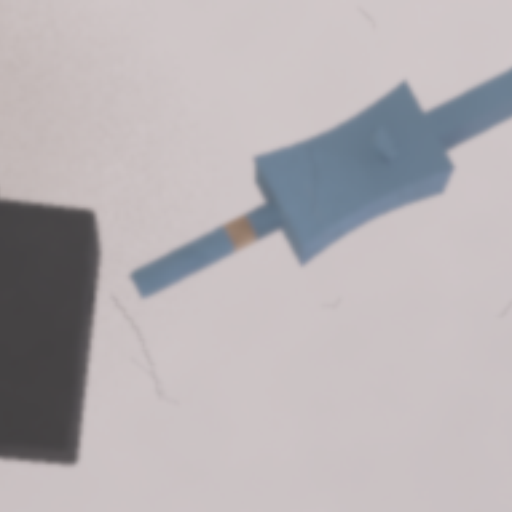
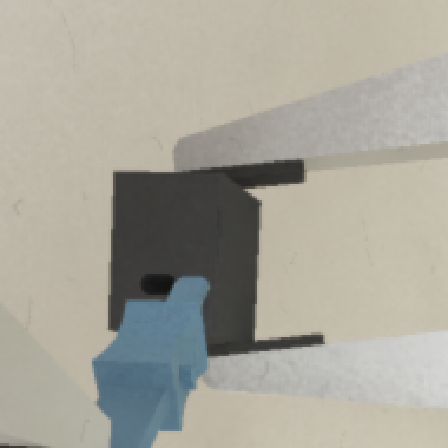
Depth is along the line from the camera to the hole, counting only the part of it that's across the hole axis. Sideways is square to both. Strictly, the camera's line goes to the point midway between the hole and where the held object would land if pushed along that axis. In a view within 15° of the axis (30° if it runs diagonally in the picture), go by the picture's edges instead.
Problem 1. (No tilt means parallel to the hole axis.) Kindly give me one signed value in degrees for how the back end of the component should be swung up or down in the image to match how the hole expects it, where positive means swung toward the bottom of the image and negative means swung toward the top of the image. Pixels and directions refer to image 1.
+34°

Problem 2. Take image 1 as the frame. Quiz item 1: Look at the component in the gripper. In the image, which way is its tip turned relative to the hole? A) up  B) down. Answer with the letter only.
B

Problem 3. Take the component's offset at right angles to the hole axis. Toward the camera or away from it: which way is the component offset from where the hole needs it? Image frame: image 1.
Toward

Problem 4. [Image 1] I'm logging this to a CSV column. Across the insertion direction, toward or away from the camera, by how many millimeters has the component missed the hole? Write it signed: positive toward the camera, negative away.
5

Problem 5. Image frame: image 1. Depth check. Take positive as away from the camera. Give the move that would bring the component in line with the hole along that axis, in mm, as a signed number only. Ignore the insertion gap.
+5

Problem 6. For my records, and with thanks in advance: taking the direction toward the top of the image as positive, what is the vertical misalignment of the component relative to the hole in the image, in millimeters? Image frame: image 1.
+1 mm
